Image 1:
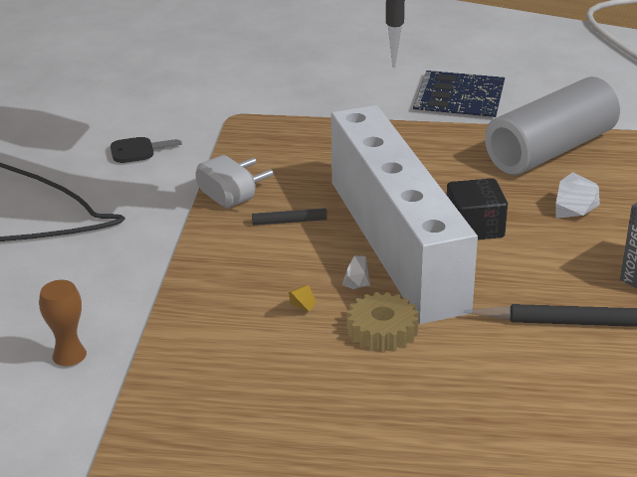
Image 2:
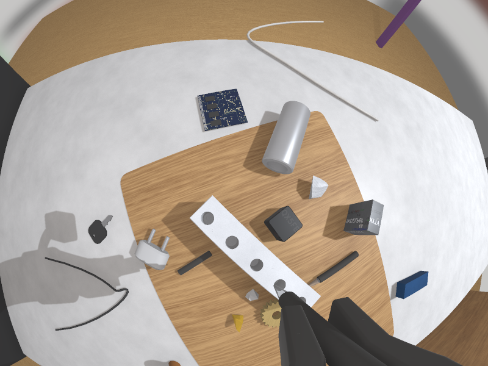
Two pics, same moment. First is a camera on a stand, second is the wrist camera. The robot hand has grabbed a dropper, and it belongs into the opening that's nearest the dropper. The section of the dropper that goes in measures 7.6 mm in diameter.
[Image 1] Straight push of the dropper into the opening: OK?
Yes. It's lined up and straight, so guide it straight in.
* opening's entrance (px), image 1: [391, 167]
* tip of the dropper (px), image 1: [393, 67]
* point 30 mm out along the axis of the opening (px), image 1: [392, 121]
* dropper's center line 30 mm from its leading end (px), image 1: [395, 15]
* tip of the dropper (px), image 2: [274, 285]
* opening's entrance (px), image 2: [256, 265]
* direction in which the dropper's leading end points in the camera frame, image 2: [-0.11, 0.21, 0.97]
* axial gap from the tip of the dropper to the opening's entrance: 63.4 mm
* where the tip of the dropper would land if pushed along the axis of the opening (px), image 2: [256, 265]
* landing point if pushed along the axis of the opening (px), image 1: [391, 168]

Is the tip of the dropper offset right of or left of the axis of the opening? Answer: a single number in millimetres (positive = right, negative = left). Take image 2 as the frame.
0.2

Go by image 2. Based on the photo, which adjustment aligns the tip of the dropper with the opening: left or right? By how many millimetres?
left, 0.2 mm
